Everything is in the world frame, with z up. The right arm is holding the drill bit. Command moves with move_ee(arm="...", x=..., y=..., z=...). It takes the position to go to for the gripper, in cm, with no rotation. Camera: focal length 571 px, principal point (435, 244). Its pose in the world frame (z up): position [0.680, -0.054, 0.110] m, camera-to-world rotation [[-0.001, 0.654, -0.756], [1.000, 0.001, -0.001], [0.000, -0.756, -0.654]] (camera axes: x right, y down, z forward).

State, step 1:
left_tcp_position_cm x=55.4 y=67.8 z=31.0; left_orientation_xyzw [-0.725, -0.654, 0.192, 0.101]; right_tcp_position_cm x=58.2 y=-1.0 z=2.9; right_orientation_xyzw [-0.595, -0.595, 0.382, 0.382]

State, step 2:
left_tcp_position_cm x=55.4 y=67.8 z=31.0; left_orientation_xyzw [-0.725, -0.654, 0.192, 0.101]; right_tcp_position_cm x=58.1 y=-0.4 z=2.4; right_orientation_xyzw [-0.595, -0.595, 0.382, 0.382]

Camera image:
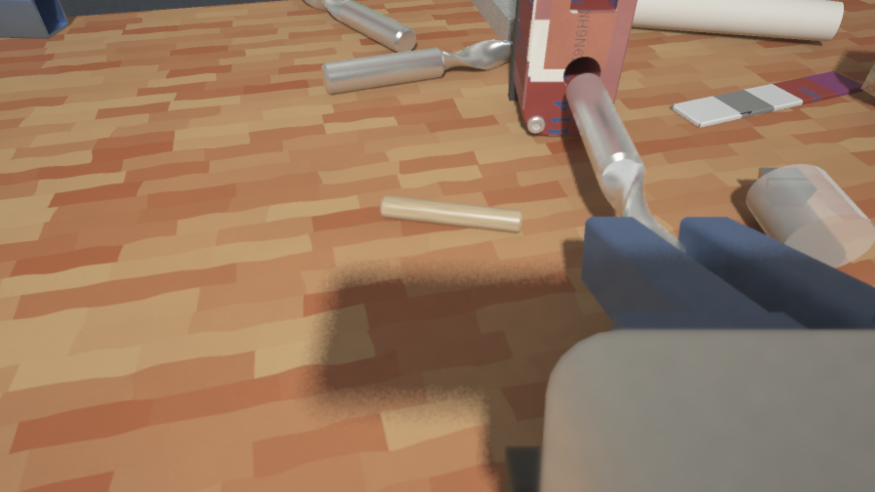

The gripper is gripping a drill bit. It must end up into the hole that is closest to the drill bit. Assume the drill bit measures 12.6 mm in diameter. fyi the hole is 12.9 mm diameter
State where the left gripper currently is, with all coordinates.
x=55.4 y=67.8 z=31.0
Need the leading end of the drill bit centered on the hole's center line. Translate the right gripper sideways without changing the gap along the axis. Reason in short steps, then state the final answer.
Now at x=58.1 y=-0.4 z=2.4
Move by x=0.0 y=0.0 z=0.2
x: 58.1 + 0.0 = 58.1
y: -0.4 + 0.0 = -0.4
z: 2.4 + 0.2 = 2.6
So: move_ee(arm="right", x=58.1, y=-0.4, z=2.6)
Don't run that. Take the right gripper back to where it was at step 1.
move_ee(arm="right", x=58.2, y=-1.0, z=2.9)
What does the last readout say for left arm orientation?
[-0.725, -0.654, 0.192, 0.101]
